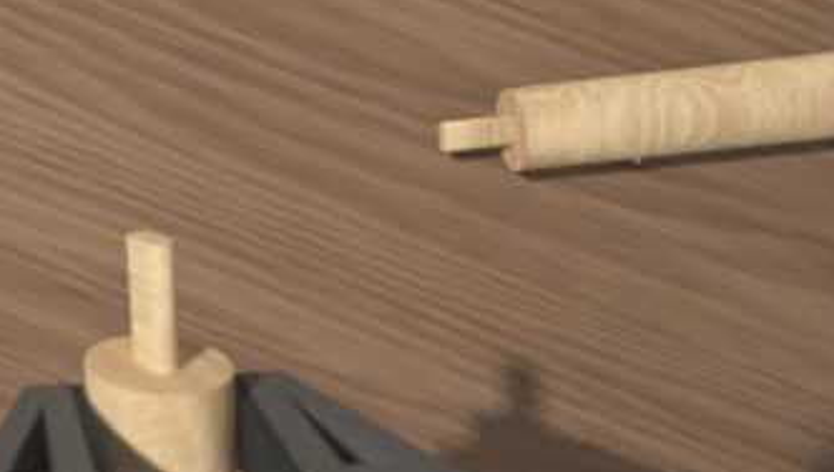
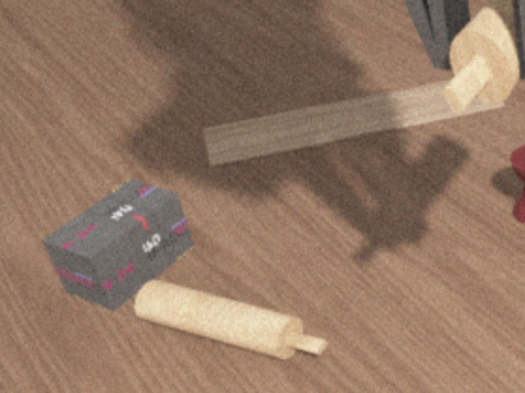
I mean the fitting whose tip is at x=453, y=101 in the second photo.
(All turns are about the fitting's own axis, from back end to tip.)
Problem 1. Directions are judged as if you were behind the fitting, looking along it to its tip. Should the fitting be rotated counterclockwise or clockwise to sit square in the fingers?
counterclockwise
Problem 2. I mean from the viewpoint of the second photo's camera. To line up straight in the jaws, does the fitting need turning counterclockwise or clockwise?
clockwise
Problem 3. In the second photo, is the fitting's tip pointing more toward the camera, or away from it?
toward
